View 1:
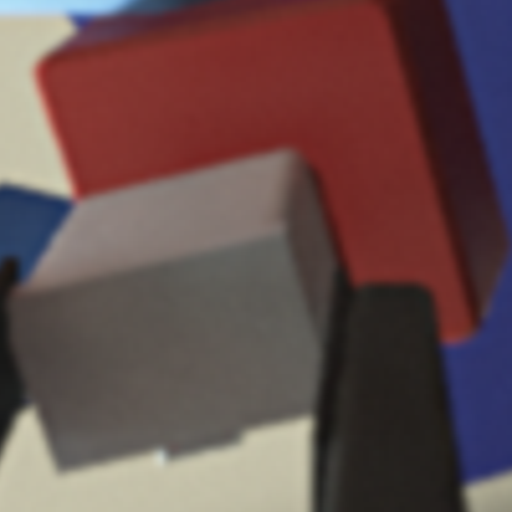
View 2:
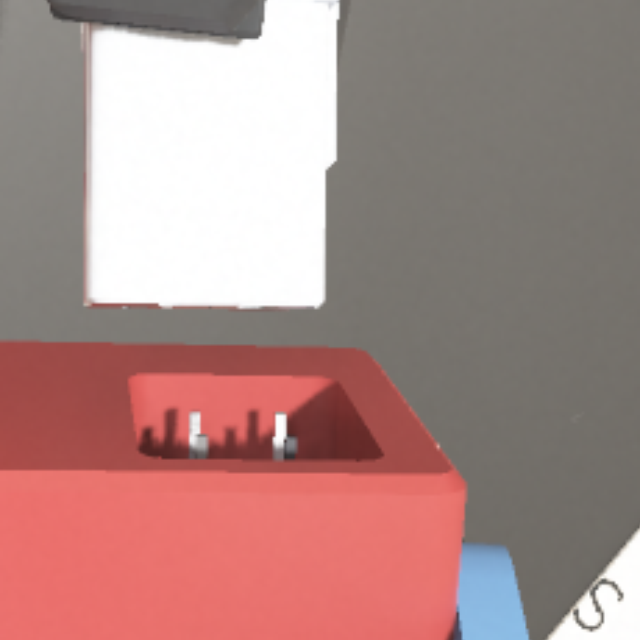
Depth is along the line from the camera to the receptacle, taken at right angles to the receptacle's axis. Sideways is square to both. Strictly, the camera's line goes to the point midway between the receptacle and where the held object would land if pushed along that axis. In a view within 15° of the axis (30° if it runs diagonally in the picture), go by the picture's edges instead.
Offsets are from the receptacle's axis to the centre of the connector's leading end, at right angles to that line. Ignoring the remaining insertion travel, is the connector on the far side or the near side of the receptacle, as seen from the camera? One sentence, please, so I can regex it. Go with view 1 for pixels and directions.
It is on the near side.
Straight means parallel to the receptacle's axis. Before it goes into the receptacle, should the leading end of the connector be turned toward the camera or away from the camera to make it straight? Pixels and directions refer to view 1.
toward
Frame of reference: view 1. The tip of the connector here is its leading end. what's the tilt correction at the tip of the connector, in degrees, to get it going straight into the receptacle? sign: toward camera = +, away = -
+10°
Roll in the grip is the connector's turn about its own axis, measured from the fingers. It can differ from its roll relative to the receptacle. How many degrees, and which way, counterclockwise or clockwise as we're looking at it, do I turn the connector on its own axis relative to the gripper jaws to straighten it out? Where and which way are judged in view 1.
17 degrees clockwise
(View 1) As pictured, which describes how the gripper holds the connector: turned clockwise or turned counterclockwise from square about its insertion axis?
It's held turned counterclockwise from square.
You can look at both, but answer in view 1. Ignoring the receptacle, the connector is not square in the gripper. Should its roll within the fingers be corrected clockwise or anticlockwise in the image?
Clockwise
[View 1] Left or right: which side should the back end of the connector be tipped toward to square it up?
Left
